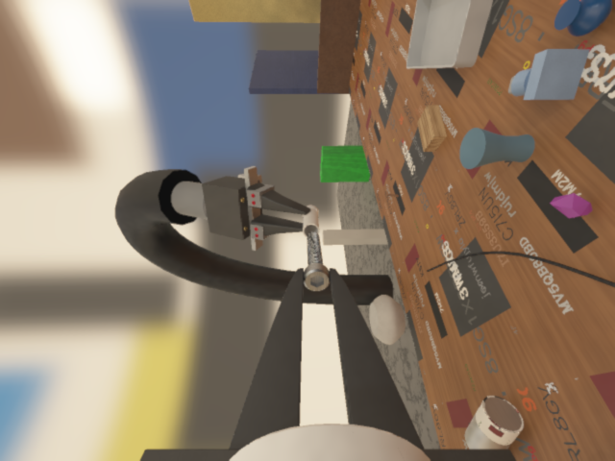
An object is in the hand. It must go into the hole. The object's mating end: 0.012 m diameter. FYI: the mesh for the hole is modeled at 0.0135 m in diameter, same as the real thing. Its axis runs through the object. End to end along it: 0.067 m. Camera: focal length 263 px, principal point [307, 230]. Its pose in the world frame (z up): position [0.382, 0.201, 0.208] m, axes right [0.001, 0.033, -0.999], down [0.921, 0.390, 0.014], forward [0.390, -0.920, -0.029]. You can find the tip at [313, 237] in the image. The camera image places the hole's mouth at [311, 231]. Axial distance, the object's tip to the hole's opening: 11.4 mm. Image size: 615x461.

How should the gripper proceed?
Shift the object 1.7 mm to the left and 1.0 mm toward the viewer. Then push it straight in.
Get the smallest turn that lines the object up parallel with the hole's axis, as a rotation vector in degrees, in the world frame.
[1, 0, 0]
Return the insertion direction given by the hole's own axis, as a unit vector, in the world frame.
[-0.04, -1.00, -0.03]
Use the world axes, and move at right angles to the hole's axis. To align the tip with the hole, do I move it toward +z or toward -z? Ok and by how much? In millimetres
1.7 mm +z
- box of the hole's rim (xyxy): [304, 224, 318, 237]
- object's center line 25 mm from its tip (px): [314, 250]
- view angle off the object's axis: 27 degrees
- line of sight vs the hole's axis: 25 degrees
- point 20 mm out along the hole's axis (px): [311, 240]
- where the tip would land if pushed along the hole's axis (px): [312, 232]
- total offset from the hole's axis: 1.9 mm
